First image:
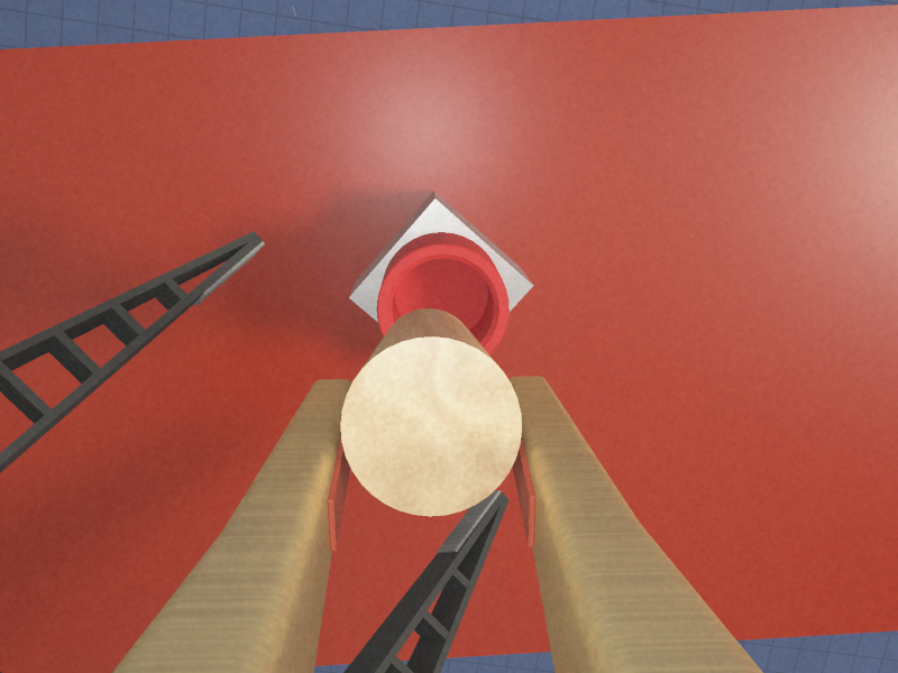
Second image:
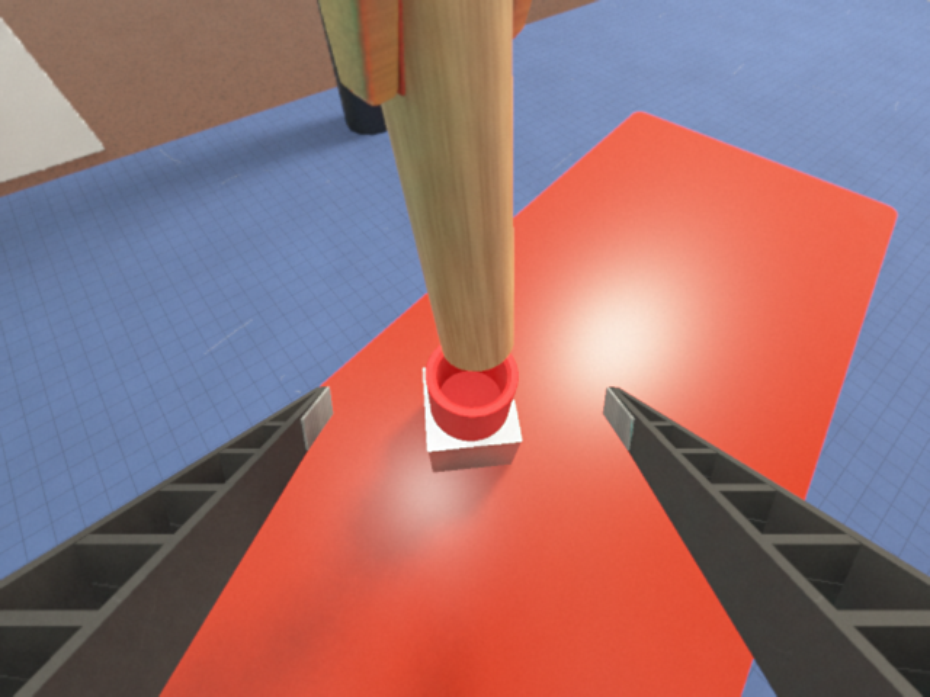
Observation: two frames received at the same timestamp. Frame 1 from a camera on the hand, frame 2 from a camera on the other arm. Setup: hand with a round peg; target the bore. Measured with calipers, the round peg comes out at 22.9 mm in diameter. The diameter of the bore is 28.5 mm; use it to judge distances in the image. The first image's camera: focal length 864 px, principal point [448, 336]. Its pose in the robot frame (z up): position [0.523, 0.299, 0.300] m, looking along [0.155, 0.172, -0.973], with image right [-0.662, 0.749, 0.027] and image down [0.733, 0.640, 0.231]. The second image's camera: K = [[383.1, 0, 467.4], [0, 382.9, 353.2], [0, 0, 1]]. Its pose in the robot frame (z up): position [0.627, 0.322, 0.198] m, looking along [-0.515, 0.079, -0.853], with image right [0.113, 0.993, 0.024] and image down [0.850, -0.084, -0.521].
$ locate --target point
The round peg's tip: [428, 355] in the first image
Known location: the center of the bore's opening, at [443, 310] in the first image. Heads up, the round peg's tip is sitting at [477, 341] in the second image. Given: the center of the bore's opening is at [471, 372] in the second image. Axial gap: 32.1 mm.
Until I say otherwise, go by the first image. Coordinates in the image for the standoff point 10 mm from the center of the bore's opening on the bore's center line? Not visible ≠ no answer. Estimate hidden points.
[443, 317]

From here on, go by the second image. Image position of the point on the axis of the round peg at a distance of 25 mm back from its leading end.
[469, 280]

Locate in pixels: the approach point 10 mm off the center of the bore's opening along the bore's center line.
[472, 359]

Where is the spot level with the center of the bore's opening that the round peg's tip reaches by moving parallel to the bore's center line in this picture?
[473, 386]

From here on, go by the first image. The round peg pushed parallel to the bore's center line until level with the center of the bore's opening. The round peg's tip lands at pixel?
[427, 326]

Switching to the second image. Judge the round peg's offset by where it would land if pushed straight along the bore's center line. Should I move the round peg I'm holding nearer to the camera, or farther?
I should move it farther.

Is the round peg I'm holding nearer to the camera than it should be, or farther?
It's nearer than it should be.

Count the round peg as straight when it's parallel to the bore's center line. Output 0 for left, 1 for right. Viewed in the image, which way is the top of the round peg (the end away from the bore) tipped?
0

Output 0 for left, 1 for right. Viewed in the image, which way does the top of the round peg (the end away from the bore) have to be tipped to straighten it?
1

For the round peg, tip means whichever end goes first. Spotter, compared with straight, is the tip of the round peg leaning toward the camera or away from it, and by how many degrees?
Toward the camera, 6°

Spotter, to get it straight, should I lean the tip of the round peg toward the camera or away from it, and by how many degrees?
Away from the camera, 6°
